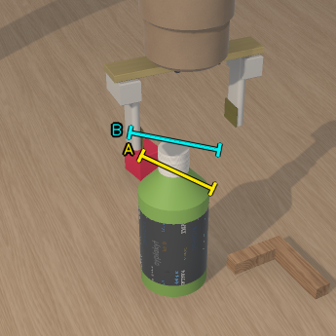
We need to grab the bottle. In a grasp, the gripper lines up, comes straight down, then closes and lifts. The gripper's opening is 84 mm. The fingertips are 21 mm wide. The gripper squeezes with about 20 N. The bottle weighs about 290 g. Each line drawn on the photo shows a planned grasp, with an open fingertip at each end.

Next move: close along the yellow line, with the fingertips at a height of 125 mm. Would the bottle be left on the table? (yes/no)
no
